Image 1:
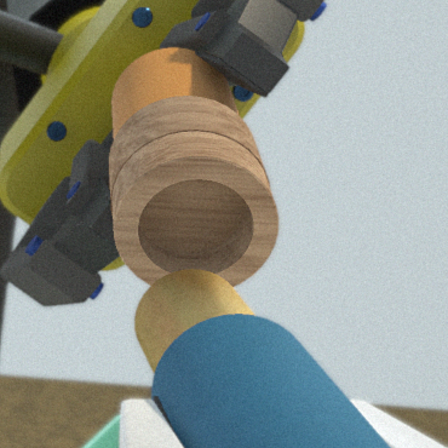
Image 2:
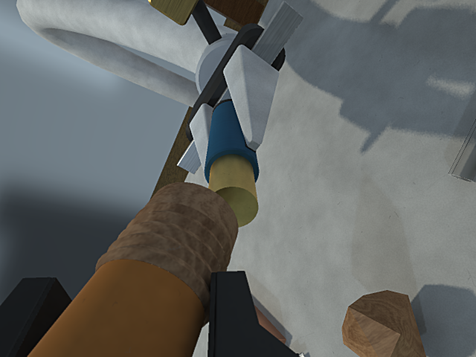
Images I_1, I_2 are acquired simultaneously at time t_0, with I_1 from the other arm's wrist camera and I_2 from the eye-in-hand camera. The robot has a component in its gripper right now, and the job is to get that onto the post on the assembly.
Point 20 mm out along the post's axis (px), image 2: [233, 253]

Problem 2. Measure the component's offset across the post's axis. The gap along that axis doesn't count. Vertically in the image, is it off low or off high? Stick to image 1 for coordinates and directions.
High

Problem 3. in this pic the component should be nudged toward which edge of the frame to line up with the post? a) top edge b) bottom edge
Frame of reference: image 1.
b
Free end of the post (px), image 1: [188, 320]
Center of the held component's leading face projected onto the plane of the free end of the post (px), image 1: [213, 250]
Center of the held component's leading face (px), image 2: [193, 220]
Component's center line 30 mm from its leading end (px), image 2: [142, 313]
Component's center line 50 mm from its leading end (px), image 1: [172, 111]
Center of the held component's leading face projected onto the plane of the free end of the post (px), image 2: [197, 198]

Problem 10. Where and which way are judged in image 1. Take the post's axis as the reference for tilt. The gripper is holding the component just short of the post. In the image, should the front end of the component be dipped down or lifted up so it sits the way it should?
up

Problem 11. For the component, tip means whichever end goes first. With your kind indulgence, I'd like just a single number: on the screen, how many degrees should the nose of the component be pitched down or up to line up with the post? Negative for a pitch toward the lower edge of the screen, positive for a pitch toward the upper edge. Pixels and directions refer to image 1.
+12°
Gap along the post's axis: 10.8 mm
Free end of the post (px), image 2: [232, 208]
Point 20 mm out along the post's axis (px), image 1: [160, 275]
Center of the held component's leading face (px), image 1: [195, 229]

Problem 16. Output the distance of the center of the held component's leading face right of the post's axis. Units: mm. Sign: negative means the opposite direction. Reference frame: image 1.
3.1

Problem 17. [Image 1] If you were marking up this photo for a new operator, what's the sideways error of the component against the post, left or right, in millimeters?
Right, 3.1 mm
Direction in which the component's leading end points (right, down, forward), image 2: [0.22, -0.51, 0.83]

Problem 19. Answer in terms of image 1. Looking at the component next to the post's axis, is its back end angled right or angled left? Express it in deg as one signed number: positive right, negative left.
8

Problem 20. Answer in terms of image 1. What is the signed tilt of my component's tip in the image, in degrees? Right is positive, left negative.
-8°
